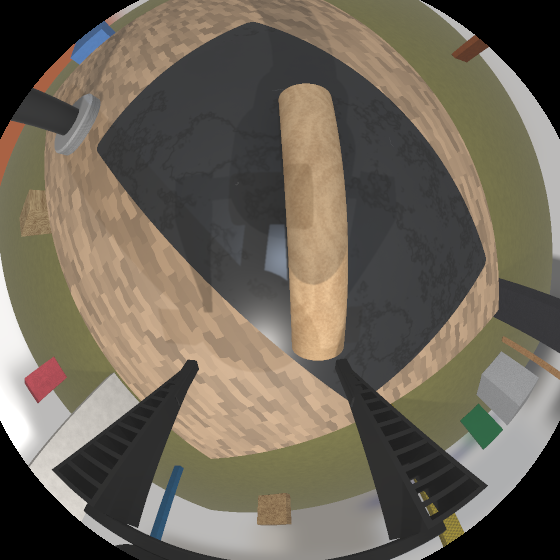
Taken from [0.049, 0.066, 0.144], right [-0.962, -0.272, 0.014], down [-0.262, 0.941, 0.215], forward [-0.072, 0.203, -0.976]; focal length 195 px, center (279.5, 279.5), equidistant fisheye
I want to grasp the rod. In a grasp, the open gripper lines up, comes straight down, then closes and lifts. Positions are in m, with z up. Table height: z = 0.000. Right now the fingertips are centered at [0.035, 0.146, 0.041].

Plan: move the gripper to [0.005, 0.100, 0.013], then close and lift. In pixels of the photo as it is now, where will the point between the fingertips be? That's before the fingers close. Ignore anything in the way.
[323, 301]

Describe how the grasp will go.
It's held firmly, and lifts cleanly.
